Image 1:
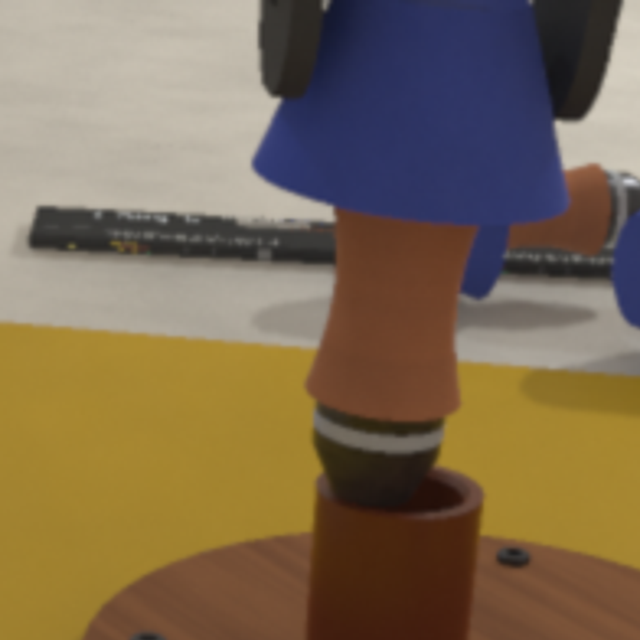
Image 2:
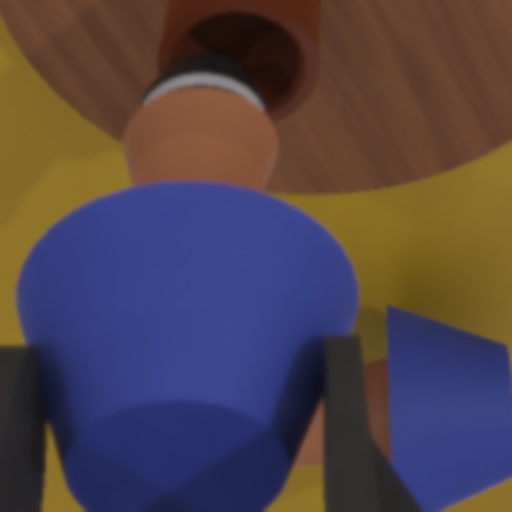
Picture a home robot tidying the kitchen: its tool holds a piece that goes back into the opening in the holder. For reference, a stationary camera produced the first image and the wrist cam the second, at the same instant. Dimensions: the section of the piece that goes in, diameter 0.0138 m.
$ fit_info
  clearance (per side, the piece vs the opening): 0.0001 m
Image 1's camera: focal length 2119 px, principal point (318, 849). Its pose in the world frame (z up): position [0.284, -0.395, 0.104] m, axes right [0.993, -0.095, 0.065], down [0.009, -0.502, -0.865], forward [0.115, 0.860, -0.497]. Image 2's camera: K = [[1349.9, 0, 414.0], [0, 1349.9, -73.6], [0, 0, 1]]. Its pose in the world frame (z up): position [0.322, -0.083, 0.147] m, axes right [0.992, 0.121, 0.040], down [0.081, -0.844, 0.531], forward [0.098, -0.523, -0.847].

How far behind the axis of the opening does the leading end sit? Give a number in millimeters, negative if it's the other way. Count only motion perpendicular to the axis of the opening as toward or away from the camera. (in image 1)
-2.8
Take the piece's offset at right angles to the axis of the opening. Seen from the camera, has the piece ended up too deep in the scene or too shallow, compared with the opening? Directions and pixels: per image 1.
Too shallow
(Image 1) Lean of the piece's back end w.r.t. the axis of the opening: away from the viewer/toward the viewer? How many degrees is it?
0°
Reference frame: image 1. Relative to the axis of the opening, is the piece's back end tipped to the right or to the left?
right
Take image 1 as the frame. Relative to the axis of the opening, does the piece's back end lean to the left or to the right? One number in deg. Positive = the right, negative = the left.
3
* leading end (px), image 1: (370, 491)
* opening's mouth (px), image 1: (400, 487)
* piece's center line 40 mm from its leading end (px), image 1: (420, 105)
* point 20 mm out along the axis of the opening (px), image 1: (416, 304)
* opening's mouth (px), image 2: (238, 66)
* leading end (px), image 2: (205, 81)
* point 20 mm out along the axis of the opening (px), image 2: (224, 188)
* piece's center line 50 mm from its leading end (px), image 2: (177, 467)
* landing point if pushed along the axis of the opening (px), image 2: (206, 79)
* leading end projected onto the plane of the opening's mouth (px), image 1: (369, 494)
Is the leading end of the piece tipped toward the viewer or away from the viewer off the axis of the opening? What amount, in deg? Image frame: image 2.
toward, 1°
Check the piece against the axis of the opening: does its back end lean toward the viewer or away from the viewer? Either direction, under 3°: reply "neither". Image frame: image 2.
neither
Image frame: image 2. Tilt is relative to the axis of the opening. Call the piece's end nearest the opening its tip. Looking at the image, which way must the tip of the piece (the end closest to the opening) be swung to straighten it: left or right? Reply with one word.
right
